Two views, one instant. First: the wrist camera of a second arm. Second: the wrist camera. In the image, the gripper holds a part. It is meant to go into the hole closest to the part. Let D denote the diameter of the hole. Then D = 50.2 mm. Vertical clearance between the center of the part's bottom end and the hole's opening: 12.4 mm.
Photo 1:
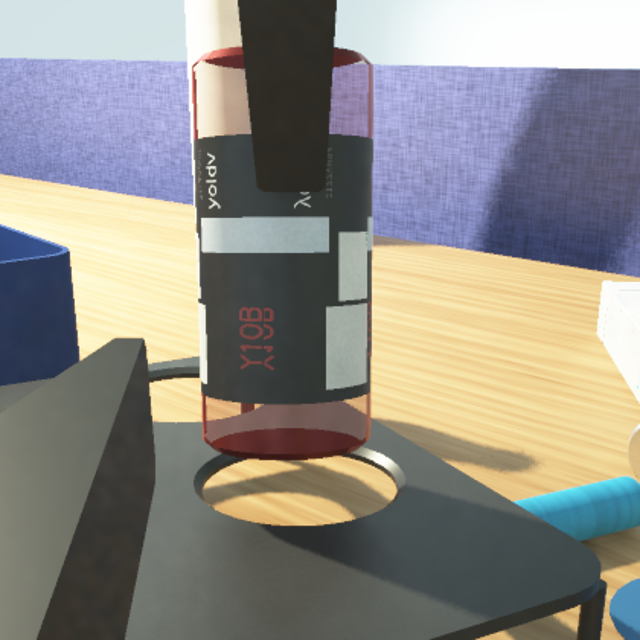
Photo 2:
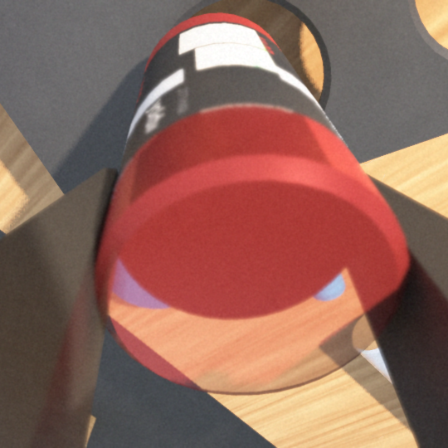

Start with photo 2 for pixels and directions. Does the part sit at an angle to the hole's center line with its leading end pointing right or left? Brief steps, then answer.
Leading end at (214, 88)
50 mm back along its center line: (227, 168)
If it were straight, that would be at (185, 167)
The difference has a component of 40.8 px right
At about 5.04 px/mm, that's 40.8 / 5.04 = 8.1 mm
Its rear end leans asin(8.1 / 50) = 9° that way, so its leading end points left
=> Left

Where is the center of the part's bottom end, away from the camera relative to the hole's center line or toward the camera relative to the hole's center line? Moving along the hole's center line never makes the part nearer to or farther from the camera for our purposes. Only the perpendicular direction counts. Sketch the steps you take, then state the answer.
Photo 2: leading end at (214, 88), hole at (240, 86)
Photo 1: leading end at (286, 443), hole at (299, 478)
Let g be the gap along the axis, d the offset away from photo 2's camera, and s the offset to the right in photo 2
s ≈ -7.1 mm
In photo 2 it looks 1.9 mm out along the axis: 0.3 g + 0.95 d + 0.07 s = 1.9
In photo 1 it looks 8.6 mm out along the axis: 0.91 g - 0.1 d + 0.4 s = 8.6
Solving: g = 12.4 mm, d = -1.4 mm
=> Toward

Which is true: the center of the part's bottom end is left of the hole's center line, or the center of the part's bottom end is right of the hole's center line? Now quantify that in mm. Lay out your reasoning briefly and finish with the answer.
Leading end at (214, 88), hole at (240, 86)
Gap along the axis ≈ 12.4 mm
Pushed straight in, it lands at (219, 76)
Its miss has a component of 23.1 px left
Scale that way ≈ 3.24 px/mm
Offset = 23.1 / 3.24 = 7.1 mm
=> Left, 7.1 mm

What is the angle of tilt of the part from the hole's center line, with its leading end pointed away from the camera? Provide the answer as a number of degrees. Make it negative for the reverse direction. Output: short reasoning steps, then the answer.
Leading end at (214, 88)
50 mm back along its center line: (227, 168)
If it were straight, that would be at (185, 167)
The difference has a component of 8.8 px toward the camera
At about 4.5 px/mm, that's 8.8 / 4.5 = 2.0 mm
Its rear end leans asin(2.0 / 50) = 2° that way, so its leading end points away from the camera
=> 2
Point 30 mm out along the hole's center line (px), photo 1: (298, 366)
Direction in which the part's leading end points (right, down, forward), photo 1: [0.01, 0.97, 0.23]
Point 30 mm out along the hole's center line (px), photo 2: (231, 123)
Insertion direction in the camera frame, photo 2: [0.17, -0.55, 0.82]
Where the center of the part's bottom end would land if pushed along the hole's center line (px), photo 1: (287, 489)

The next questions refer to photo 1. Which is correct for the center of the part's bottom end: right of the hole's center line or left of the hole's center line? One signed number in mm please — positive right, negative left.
-3.1

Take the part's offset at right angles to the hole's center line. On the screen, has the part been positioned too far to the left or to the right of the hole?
It has been positioned too far to the left.
